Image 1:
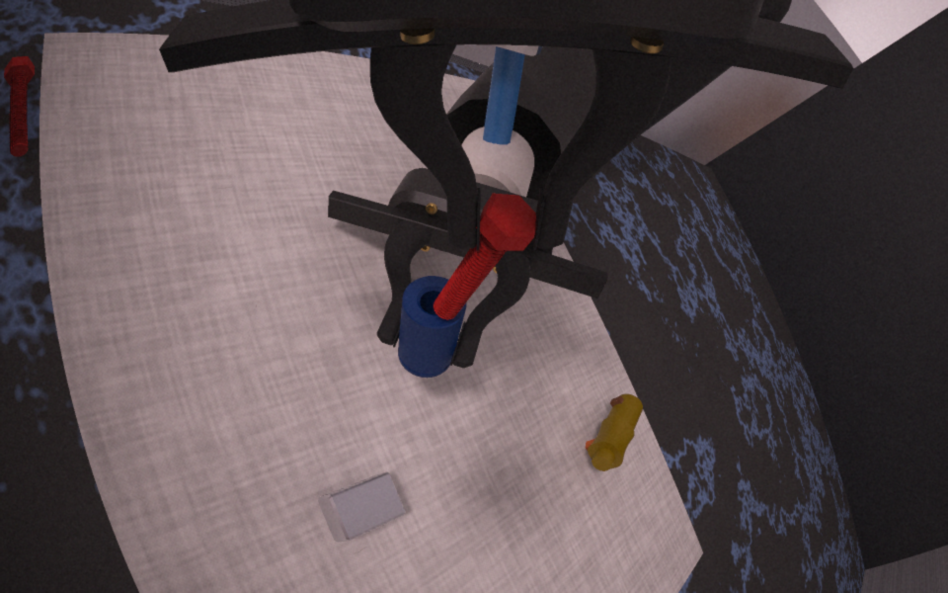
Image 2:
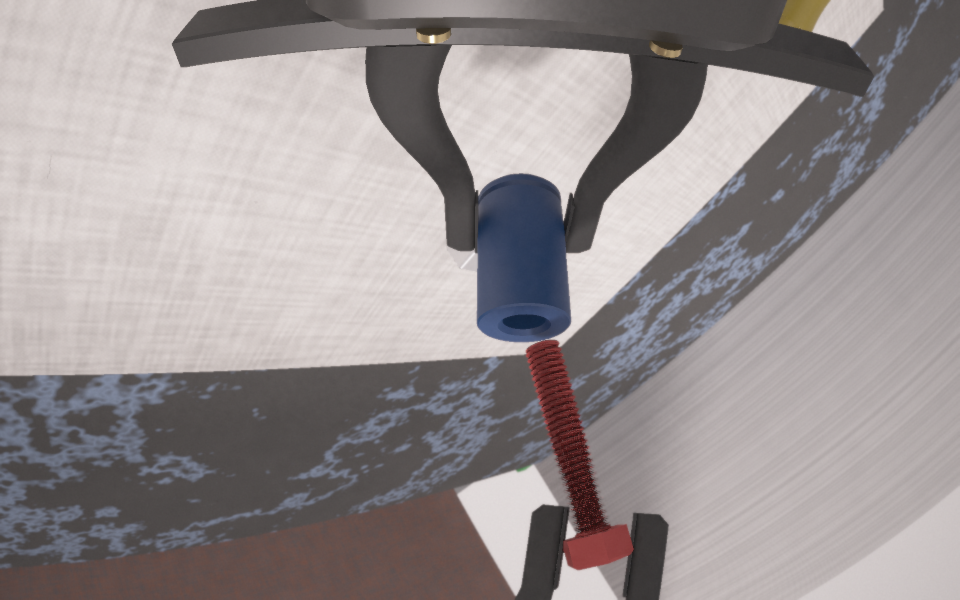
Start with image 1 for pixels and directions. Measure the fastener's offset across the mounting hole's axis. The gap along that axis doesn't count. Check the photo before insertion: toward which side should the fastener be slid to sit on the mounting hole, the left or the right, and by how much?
The left, 4 mm
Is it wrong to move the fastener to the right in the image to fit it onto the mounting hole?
Yes
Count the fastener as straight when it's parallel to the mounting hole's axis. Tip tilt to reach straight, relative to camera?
3° toward the camera.
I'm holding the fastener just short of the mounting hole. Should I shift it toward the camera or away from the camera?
I should shift it away from the camera.
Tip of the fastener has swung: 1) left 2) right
1
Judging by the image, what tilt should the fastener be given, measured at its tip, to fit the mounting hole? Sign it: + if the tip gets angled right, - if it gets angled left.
13°
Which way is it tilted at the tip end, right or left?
left
